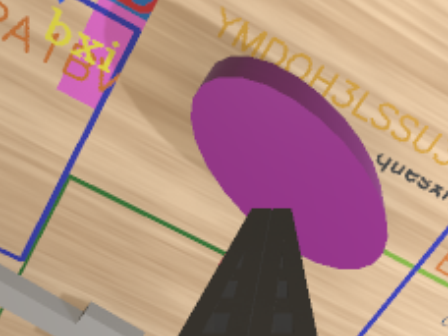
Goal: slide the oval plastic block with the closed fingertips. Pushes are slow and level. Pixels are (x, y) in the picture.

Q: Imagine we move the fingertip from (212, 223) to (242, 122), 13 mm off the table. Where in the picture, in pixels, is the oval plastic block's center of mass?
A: (294, 163)

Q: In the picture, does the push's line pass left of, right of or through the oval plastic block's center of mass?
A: Left of it

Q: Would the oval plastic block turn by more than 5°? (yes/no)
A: yes
